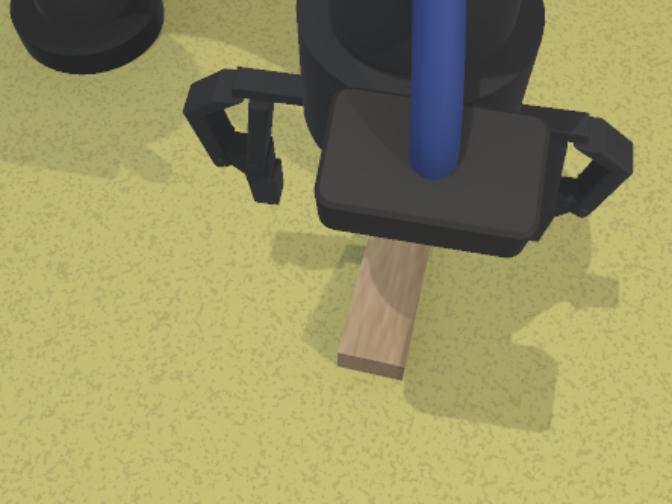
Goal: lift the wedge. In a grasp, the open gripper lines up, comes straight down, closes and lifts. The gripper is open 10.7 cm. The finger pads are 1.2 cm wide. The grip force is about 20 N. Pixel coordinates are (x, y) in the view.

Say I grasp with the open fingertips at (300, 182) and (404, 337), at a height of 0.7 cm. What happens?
A finger hits the wedge on the way in.
